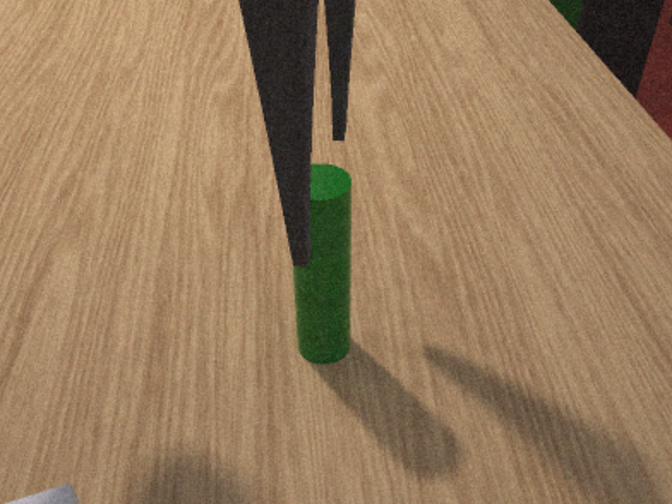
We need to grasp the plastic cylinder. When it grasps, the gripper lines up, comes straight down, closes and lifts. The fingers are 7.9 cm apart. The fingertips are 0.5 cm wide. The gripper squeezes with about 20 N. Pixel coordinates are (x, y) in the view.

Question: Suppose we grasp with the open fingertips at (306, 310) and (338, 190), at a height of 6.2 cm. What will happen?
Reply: It's held firmly, and lifts cleanly.
